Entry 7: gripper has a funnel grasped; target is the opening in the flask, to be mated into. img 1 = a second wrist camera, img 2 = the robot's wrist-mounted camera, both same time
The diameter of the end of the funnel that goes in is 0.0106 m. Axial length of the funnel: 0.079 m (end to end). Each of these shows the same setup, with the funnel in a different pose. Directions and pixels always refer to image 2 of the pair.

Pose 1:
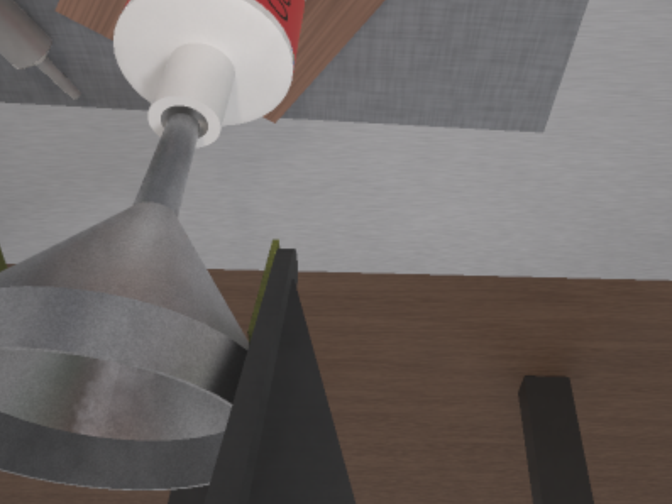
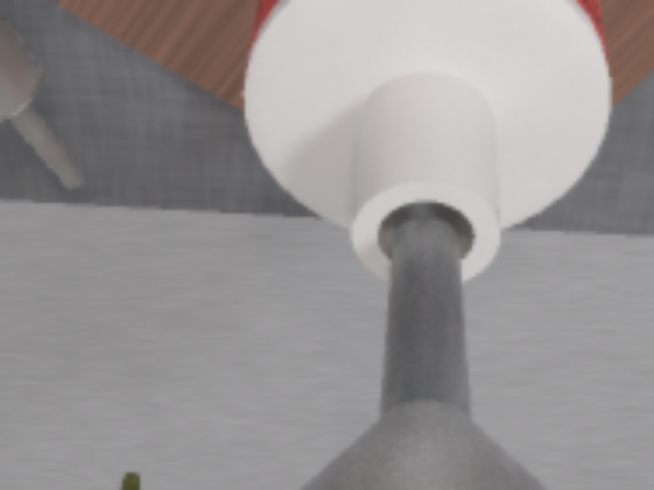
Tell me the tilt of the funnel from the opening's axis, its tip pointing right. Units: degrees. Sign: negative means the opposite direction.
0
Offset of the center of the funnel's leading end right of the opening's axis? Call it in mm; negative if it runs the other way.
0.0
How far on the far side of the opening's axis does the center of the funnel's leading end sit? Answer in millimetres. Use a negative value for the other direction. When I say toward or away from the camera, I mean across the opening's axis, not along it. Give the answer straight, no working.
0.0
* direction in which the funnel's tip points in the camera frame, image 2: [0.03, -0.71, 0.70]
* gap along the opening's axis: 0.7 mm

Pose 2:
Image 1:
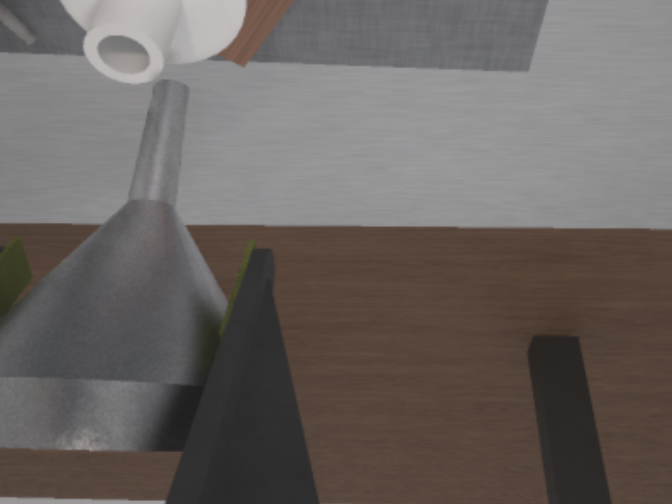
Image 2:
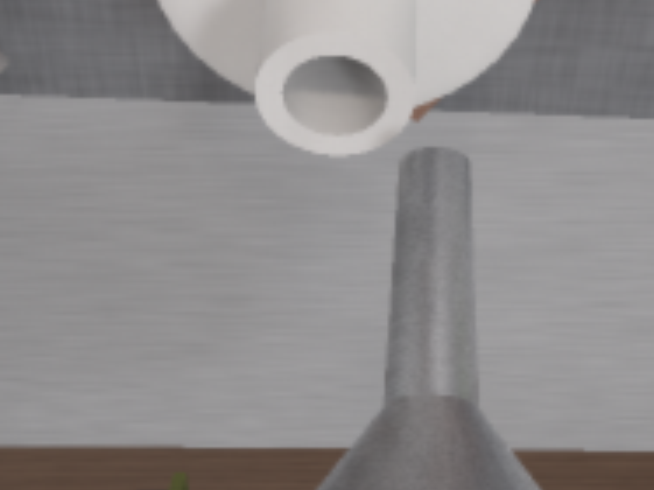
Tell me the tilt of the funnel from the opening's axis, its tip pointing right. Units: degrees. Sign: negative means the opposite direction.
0
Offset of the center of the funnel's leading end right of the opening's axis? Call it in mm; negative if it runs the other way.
12.1
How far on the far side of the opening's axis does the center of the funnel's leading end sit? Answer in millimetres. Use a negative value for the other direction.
4.9
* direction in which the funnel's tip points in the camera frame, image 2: [0.03, -0.91, 0.41]
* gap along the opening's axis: 5.9 mm
